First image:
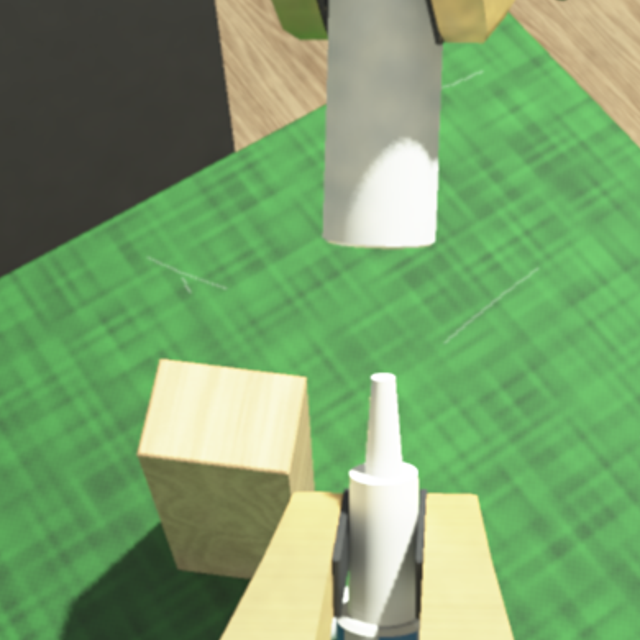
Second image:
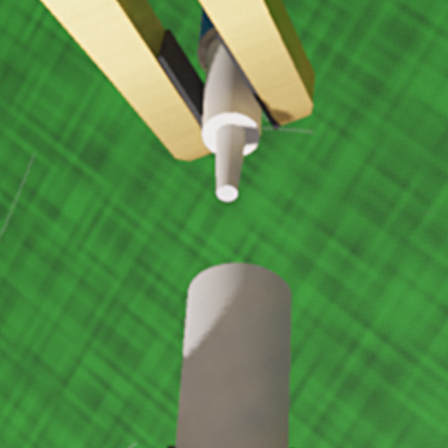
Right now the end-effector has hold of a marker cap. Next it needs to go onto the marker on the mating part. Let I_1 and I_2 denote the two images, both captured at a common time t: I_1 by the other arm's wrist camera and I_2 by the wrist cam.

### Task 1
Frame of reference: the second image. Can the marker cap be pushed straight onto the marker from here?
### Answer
Not yet. Swing the marker cap's tail end 4° nearer to the camera, pivoting on its leading end. Move the marker cap 2.3 mm to the left and 2.6 mm nearer to the camera. Then push it straight on.
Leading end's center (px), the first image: (378, 241)
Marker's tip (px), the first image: (383, 377)
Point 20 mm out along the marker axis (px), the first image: (382, 188)
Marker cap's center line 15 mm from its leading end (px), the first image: (383, 97)
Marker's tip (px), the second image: (227, 193)
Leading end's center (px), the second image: (240, 294)
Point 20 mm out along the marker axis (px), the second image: (218, 318)
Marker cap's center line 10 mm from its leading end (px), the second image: (236, 366)
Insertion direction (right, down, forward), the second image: [0.05, -0.70, 0.72]
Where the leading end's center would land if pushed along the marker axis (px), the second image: (244, 209)
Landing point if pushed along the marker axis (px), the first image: (379, 368)

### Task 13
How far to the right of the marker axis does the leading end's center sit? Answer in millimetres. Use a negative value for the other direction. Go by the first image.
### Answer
-0.4

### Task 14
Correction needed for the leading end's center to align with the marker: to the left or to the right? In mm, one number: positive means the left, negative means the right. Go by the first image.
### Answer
-0.4

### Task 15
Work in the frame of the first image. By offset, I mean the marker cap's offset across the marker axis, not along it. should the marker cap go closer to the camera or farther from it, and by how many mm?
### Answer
closer to the camera, 3.4 mm

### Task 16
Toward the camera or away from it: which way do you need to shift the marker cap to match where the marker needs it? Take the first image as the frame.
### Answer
Toward
